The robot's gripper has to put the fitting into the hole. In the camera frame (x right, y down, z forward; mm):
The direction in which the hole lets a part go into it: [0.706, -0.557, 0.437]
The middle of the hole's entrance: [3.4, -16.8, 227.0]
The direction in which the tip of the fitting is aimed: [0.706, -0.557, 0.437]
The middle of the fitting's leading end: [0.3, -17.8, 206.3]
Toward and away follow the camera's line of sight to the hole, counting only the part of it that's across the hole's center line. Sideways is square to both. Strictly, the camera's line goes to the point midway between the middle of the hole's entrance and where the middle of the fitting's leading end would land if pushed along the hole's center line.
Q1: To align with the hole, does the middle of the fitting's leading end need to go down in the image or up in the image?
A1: down
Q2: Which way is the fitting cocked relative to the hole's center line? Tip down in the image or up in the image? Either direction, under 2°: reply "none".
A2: none
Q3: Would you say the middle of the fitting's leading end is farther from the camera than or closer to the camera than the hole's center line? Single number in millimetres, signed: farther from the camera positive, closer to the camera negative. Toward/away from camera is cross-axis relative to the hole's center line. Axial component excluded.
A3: -18
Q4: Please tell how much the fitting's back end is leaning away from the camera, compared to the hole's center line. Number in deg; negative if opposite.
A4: 0
